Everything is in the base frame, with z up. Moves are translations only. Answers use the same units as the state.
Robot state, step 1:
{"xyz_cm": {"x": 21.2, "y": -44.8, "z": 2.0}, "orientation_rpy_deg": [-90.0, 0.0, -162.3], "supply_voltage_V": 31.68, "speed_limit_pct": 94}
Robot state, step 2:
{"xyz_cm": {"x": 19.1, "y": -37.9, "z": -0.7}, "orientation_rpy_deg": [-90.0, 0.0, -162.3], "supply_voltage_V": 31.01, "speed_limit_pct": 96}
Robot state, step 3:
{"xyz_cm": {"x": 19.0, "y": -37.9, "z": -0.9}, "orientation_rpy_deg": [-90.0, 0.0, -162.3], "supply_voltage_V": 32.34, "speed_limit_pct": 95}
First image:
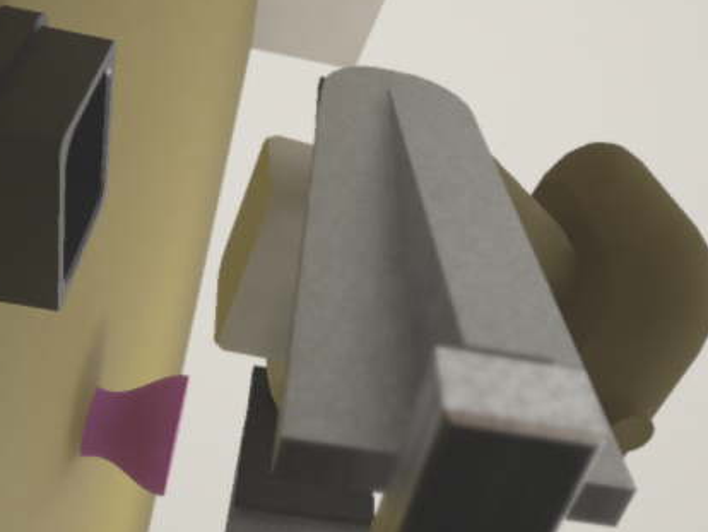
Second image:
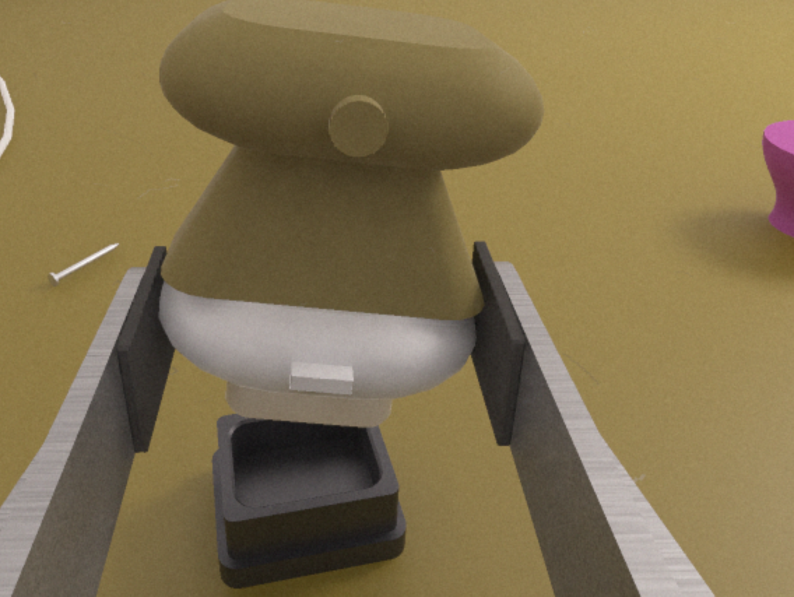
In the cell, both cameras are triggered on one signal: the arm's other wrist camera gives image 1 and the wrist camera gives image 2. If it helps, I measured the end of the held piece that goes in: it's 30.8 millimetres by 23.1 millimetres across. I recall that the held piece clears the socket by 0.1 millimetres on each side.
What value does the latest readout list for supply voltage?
32.34 V
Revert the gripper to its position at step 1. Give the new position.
{"x": 21.2, "y": -44.8, "z": 2.0}
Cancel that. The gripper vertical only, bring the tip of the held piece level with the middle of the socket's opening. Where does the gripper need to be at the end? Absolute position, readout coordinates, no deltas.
{"x": 19.0, "y": -37.9, "z": -3.5}
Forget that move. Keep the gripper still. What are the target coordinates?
{"x": 19.0, "y": -37.9, "z": -0.9}
